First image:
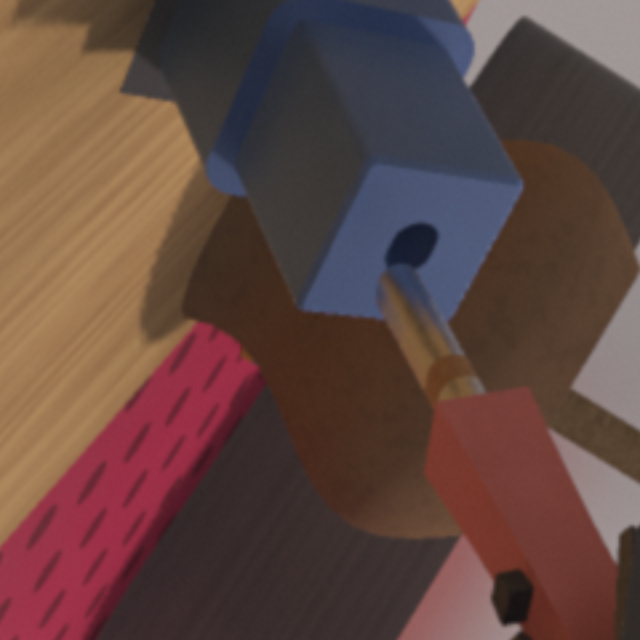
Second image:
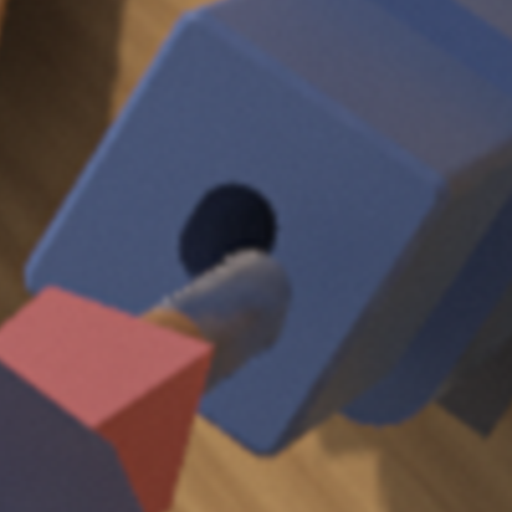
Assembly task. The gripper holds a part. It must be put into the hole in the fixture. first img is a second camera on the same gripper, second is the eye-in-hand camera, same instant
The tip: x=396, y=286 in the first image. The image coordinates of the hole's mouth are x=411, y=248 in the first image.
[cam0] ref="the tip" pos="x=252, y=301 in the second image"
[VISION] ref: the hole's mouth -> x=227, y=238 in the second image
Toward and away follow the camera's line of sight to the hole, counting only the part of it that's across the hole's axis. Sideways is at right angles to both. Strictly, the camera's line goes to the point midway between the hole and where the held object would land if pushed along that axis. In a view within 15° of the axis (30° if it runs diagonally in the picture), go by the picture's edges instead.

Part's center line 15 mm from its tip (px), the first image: x=481, y=440
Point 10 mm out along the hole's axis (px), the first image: x=463, y=349
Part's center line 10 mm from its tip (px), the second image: x=153, y=369
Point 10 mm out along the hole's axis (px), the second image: x=137, y=287
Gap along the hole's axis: 4 mm
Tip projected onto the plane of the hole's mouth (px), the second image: x=288, y=280
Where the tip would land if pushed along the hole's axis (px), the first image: x=375, y=243
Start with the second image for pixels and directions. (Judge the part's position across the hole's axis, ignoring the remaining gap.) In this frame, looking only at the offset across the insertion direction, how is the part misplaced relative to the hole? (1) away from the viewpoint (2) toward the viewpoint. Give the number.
2
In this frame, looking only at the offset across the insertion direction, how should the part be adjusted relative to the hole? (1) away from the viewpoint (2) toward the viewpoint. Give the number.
1
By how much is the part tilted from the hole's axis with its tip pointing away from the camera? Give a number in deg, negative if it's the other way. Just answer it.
-2.7
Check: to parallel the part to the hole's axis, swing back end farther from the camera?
No
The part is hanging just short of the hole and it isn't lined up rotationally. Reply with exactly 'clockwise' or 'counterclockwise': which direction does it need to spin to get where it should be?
clockwise
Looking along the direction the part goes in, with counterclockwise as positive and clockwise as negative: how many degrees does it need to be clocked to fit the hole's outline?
-16.8°
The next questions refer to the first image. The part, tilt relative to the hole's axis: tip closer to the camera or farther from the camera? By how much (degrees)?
2.2 degrees farther
